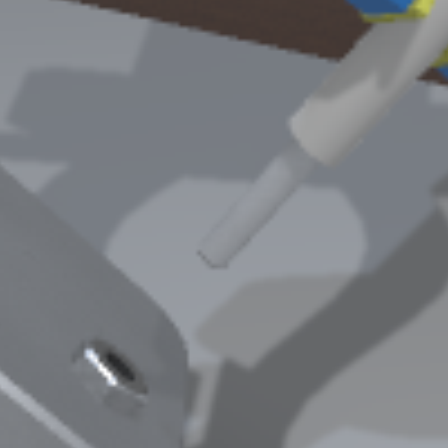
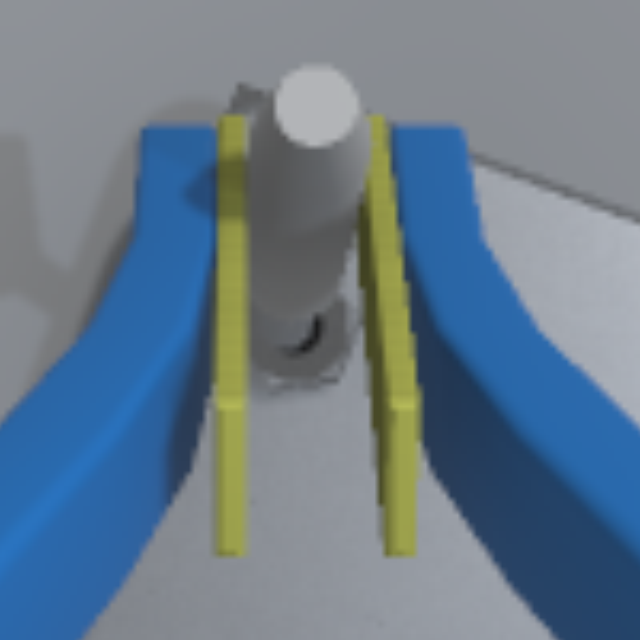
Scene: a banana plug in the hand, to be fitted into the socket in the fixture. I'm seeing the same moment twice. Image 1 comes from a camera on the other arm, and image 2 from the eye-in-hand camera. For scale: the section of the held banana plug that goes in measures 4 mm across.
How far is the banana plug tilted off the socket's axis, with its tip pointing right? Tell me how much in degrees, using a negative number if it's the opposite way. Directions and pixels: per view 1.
1
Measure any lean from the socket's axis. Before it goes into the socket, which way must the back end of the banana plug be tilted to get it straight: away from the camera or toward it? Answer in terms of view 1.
The back end must be tilted 9° away from the camera.
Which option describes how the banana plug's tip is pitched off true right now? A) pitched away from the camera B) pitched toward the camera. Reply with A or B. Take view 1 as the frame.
A
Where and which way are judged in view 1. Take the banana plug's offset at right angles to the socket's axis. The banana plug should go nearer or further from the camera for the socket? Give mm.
Nearer, 1.0 mm.
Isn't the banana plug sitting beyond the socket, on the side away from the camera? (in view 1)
Yes
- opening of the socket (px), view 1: [119, 366]
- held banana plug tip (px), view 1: [208, 259]
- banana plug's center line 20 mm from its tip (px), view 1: [326, 129]
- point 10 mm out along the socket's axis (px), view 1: [176, 305]
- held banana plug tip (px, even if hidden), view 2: [284, 325]
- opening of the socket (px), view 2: [295, 327]
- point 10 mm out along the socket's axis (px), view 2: [287, 315]
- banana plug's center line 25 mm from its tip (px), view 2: [295, 247]
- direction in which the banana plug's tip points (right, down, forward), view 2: [-0.02, 0.25, 0.97]
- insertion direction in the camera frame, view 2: [0.08, 0.13, 0.99]
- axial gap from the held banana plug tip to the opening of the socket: 16.2 mm
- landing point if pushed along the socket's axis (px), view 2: [297, 343]
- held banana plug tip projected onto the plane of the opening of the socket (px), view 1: [115, 359]
